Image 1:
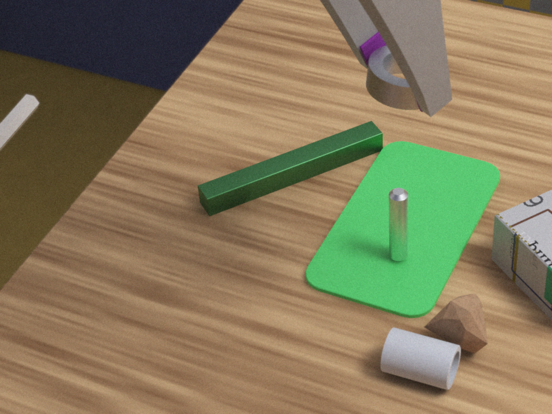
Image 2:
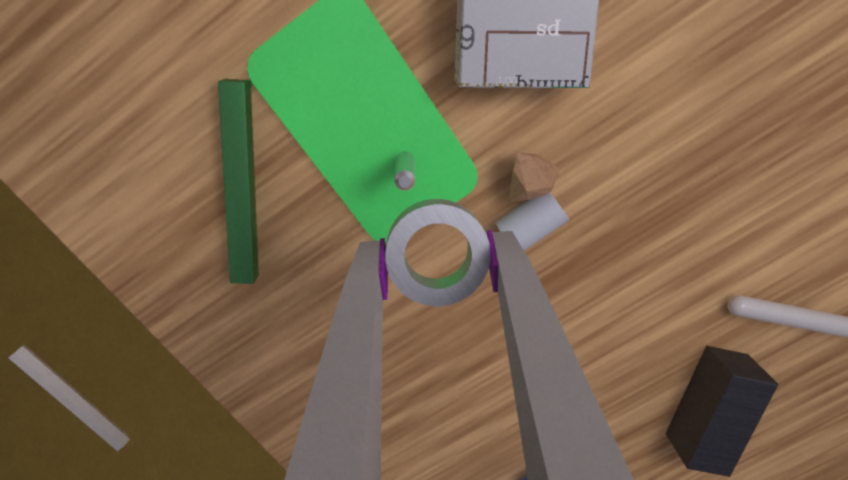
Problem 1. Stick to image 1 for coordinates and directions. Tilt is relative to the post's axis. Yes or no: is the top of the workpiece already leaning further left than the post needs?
no

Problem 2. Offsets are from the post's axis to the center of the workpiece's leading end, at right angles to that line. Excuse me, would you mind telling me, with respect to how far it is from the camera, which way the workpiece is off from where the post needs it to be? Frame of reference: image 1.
Too near the camera

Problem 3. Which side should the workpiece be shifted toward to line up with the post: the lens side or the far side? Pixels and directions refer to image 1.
the far side

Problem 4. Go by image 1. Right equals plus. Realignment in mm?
-2.3 mm

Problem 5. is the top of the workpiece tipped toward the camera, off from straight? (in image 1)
no

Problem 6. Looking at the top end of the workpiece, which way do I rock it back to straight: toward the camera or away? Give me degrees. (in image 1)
Toward the camera, 3°
